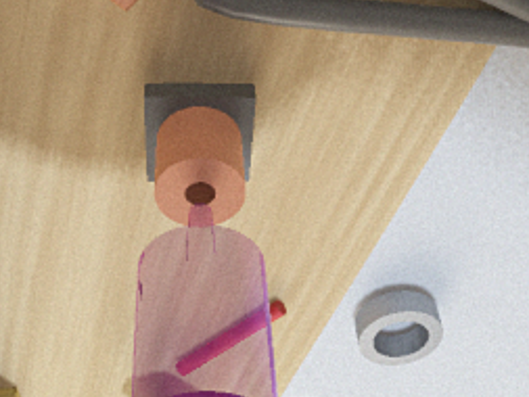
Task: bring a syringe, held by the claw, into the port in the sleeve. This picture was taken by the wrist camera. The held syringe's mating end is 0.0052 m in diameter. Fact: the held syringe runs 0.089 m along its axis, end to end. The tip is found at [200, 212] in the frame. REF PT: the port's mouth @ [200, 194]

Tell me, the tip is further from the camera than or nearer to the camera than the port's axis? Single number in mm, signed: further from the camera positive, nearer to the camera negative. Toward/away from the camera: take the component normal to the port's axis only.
3.4
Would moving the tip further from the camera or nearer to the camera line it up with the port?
nearer
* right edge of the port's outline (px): [215, 193]
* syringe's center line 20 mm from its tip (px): [202, 293]
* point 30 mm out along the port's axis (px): [202, 321]
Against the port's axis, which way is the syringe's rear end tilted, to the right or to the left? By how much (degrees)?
0 deg
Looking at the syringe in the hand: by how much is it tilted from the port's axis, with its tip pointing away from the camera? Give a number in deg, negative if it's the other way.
0
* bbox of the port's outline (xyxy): [184, 182, 215, 205]
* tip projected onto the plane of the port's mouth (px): [200, 208]
